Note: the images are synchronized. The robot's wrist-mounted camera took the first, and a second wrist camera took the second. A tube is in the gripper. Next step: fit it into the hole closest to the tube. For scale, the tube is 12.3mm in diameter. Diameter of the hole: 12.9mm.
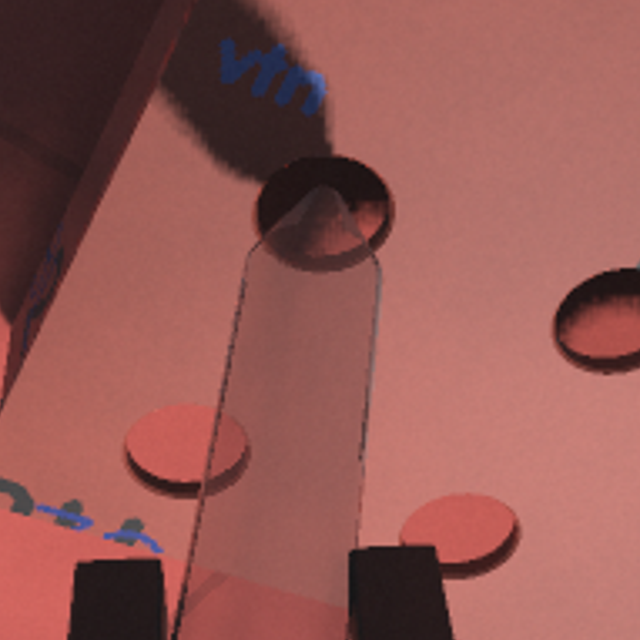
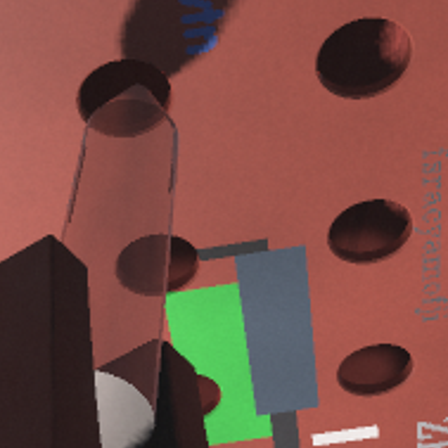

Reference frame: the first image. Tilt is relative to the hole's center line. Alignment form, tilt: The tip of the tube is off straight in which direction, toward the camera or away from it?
The tip is off straight by 4° toward the camera.

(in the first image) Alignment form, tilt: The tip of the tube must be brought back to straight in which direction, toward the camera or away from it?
The tip must be brought back 4° away from the camera.

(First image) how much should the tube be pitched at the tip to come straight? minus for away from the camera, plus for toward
-4°

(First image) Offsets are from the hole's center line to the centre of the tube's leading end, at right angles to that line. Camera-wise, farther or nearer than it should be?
Nearer

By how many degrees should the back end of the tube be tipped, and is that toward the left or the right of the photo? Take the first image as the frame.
10°, toward the right.

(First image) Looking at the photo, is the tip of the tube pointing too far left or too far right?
It's pointing too far right.
